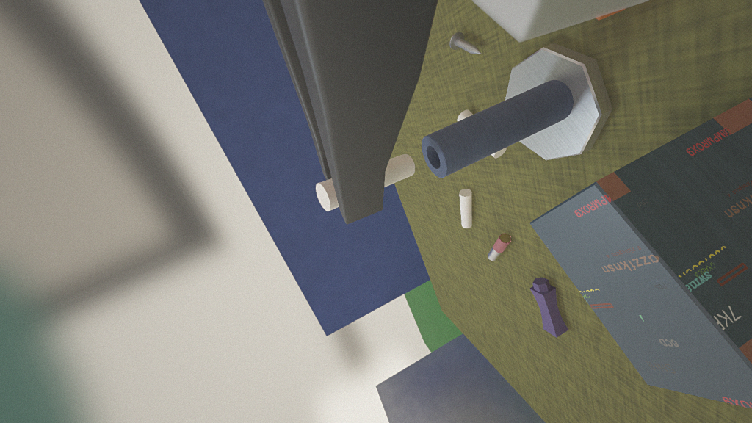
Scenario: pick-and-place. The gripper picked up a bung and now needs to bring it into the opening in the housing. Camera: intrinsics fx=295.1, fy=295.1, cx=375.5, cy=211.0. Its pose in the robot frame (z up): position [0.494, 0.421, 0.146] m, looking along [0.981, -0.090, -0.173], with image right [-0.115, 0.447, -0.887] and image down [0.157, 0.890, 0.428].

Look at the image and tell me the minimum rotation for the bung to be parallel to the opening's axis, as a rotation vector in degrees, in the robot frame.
[0, 18, 0]
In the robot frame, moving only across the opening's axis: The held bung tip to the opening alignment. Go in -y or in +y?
+y
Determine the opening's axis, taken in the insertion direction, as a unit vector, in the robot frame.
[0.00, 0.00, -1.00]
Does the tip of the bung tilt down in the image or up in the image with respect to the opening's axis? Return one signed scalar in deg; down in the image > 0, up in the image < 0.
+3
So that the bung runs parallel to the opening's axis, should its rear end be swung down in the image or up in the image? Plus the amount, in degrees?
3° down
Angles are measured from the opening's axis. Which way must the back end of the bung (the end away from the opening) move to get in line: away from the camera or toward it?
Away from the camera
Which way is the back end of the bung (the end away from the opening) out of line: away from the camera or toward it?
Toward it
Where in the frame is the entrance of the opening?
x=433, y=157
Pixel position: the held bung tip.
x=407, y=165
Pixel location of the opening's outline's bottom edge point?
x=438, y=168
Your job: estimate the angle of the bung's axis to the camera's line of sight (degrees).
53
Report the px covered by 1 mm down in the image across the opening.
2.0
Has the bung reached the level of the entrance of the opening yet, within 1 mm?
No
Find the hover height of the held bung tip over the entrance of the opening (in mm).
13.5
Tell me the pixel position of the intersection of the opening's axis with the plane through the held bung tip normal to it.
x=409, y=168
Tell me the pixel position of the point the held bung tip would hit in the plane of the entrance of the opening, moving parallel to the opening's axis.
x=431, y=154
